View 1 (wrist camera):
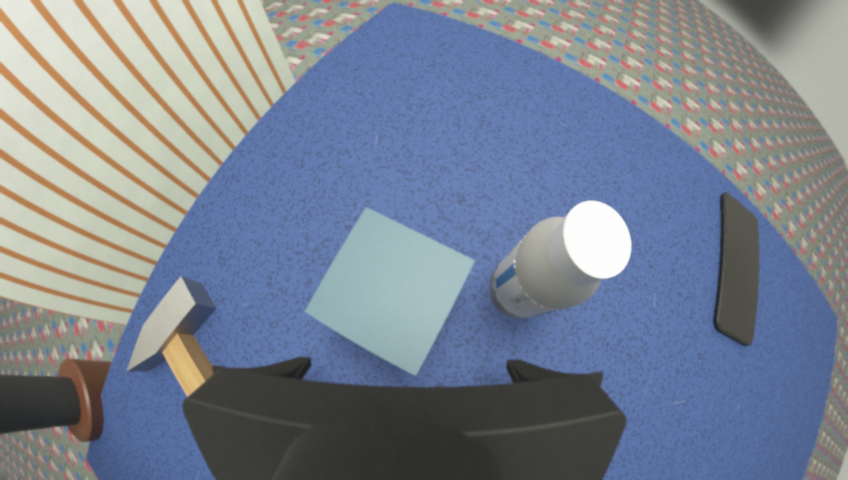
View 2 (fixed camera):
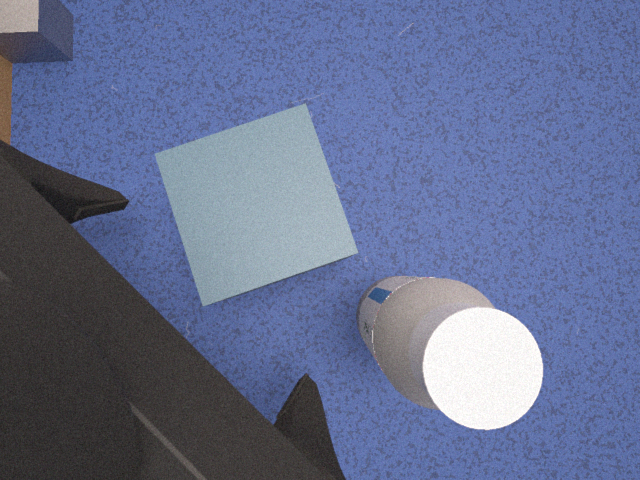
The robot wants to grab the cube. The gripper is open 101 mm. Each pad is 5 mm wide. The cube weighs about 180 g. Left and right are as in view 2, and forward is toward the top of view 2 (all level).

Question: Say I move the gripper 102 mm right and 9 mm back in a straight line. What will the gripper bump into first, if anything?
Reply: The cube
